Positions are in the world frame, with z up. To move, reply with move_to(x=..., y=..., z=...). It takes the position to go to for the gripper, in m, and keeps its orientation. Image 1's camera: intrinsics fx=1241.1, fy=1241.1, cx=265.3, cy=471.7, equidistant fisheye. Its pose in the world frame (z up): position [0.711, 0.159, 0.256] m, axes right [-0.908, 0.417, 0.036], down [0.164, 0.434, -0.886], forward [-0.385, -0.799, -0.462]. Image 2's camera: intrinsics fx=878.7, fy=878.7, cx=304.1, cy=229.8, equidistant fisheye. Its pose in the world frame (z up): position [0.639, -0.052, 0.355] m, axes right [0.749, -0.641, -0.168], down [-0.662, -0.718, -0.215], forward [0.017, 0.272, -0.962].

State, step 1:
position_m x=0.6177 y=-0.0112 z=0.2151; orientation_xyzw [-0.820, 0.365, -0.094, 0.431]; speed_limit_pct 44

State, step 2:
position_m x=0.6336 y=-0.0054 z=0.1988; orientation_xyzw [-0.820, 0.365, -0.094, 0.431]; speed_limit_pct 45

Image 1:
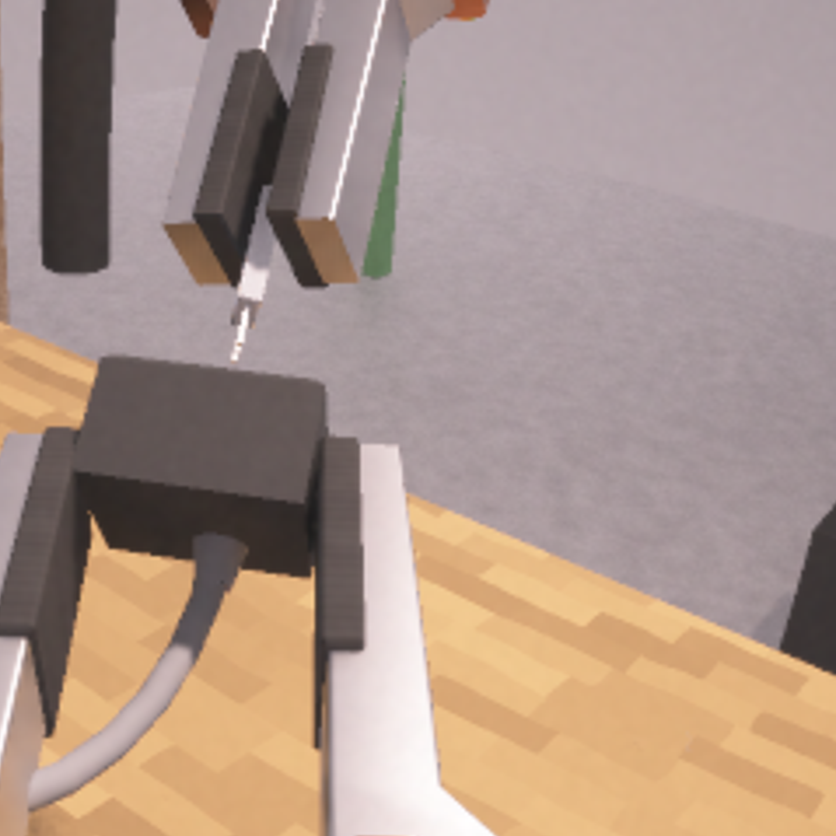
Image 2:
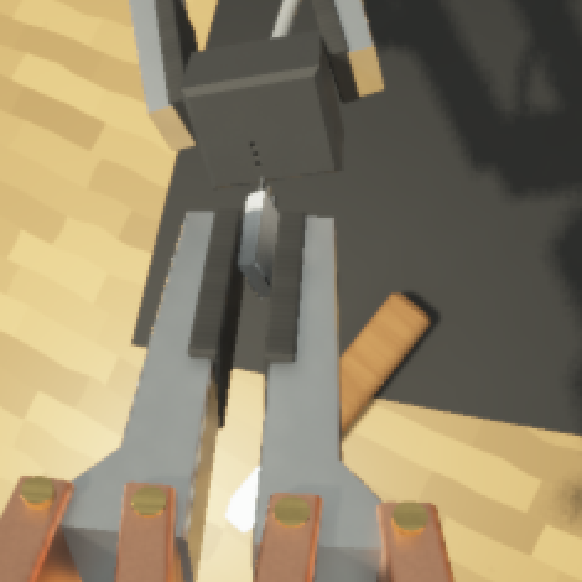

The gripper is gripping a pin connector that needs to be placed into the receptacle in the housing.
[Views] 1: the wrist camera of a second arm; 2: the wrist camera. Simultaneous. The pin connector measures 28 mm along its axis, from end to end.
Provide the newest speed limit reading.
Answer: 45%

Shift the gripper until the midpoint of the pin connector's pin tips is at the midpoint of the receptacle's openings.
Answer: move_to(x=0.6363, y=0.0047, z=0.1917)

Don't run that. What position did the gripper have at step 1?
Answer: x=0.6177 y=-0.0112 z=0.2151
